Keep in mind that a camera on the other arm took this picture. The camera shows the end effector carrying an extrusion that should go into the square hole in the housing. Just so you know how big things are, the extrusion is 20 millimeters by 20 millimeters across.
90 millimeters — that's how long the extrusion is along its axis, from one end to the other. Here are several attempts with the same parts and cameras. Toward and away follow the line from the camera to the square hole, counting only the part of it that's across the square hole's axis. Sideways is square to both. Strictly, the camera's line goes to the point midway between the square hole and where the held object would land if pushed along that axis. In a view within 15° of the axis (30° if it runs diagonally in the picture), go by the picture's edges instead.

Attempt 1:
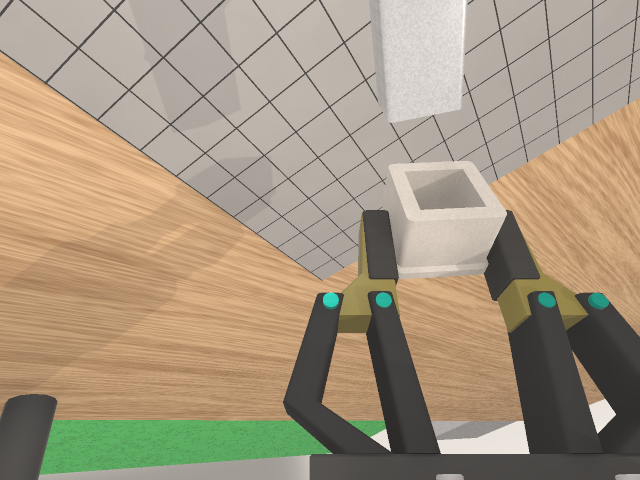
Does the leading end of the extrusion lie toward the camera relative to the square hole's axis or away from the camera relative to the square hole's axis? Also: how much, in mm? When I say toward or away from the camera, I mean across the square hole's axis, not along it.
away, 2.1 mm
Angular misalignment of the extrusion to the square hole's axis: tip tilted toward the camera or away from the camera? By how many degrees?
toward, 2 degrees
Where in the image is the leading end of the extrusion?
[416, 104]
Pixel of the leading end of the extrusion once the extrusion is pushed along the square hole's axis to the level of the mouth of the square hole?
[403, 176]

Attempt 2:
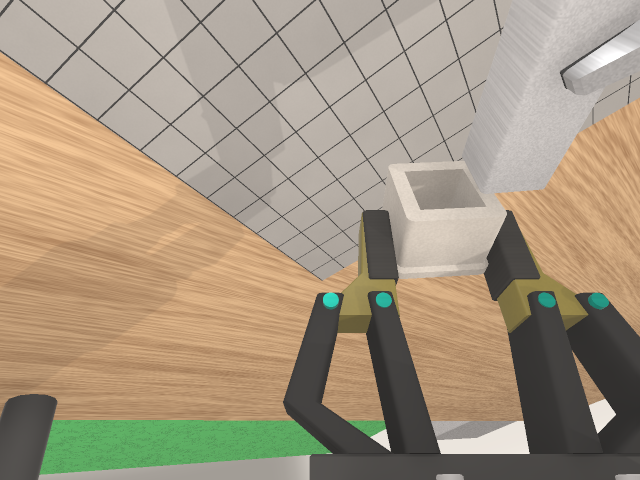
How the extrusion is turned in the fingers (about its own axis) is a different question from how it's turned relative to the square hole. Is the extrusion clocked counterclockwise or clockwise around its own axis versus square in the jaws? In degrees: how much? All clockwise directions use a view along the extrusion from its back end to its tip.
0 degrees
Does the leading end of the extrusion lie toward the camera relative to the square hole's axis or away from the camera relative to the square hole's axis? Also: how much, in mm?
away, 10.5 mm
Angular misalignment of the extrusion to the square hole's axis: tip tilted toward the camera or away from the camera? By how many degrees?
away, 6 degrees
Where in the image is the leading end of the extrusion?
[501, 170]
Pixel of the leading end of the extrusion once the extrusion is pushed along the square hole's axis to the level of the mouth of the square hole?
[495, 183]

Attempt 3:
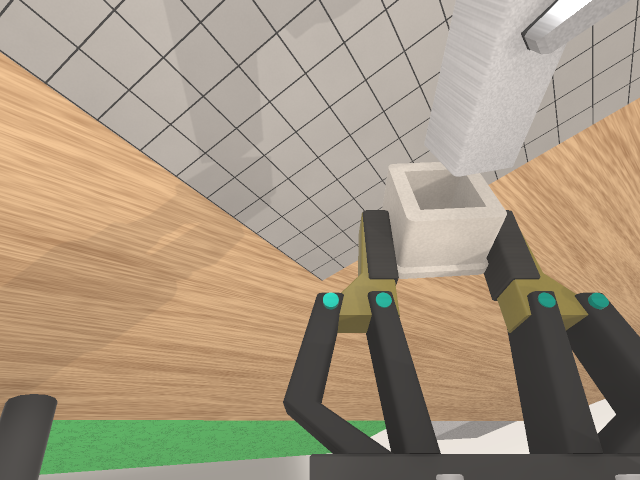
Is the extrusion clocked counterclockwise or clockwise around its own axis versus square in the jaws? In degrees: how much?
0 degrees
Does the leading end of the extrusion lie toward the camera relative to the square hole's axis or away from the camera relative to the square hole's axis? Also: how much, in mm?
away, 3.9 mm
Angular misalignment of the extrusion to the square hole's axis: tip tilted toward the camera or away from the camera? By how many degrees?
0 degrees
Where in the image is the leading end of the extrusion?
[466, 154]
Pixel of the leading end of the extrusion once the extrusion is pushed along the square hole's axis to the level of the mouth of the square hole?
[457, 184]

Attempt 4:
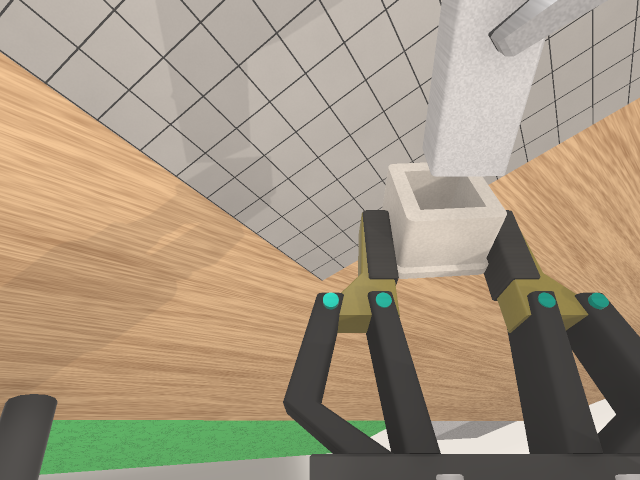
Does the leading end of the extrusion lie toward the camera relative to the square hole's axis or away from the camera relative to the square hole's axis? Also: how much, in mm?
toward, 1.7 mm
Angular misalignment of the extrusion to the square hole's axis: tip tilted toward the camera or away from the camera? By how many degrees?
toward, 5 degrees
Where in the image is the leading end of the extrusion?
[460, 160]
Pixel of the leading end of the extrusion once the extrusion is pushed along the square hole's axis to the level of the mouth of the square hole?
[450, 192]

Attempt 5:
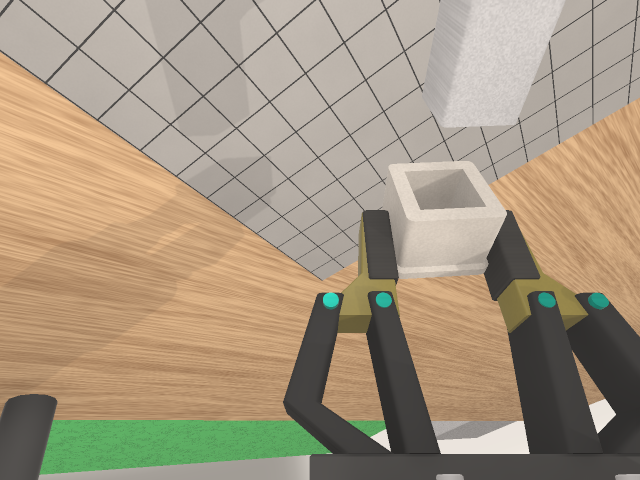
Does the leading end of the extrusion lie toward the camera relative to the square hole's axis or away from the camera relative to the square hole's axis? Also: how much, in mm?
0.0 mm
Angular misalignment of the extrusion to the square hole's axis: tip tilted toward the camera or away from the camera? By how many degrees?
0 degrees
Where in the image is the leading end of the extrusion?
[465, 109]
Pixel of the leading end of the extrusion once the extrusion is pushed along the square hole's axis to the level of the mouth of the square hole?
[443, 188]

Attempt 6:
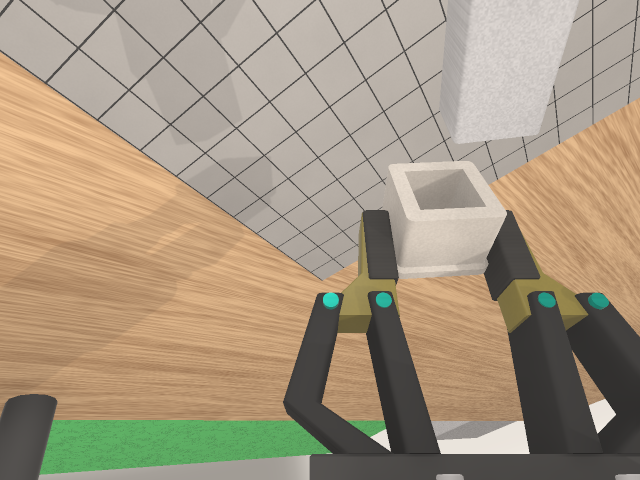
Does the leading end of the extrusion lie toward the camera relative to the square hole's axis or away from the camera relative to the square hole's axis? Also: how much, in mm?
toward, 4.5 mm
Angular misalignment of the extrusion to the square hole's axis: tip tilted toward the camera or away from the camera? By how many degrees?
away, 4 degrees
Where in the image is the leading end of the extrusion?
[484, 119]
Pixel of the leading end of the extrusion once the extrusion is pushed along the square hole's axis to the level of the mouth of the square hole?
[457, 200]

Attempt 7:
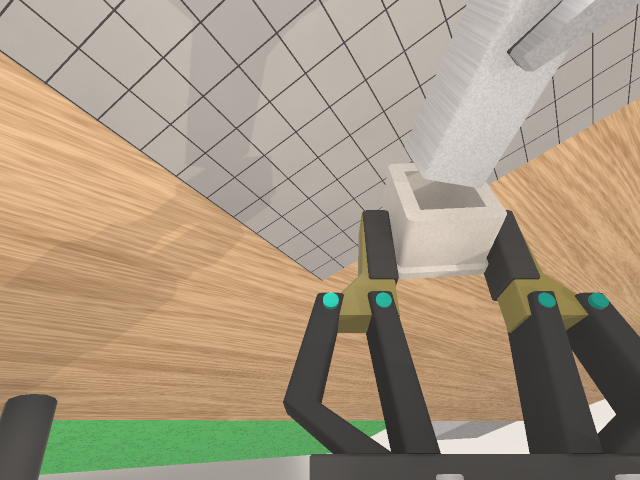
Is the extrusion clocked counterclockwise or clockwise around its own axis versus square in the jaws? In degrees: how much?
counterclockwise, 1 degree
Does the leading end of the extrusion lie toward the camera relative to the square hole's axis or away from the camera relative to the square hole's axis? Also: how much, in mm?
toward, 1.1 mm
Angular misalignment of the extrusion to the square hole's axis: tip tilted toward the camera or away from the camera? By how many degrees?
toward, 9 degrees
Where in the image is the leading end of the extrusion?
[441, 166]
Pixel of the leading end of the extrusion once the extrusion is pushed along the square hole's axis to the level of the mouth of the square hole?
[435, 188]

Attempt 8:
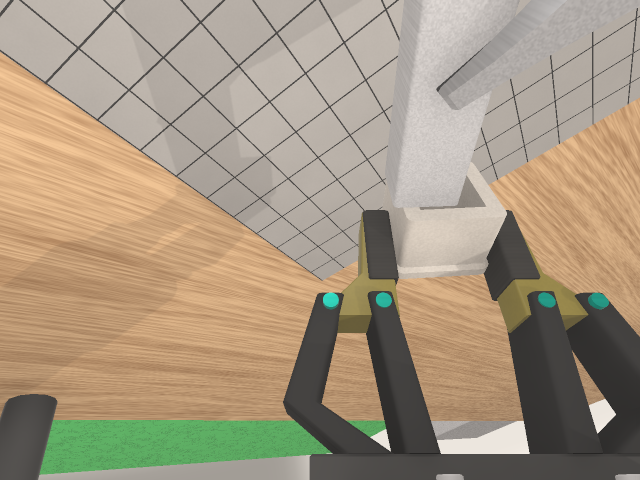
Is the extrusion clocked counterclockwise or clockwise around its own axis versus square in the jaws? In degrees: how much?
clockwise, 3 degrees
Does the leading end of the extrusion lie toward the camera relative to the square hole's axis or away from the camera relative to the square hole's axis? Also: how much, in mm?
toward, 3.4 mm
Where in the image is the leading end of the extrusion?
[419, 187]
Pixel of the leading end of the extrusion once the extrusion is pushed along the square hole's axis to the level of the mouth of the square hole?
[418, 189]
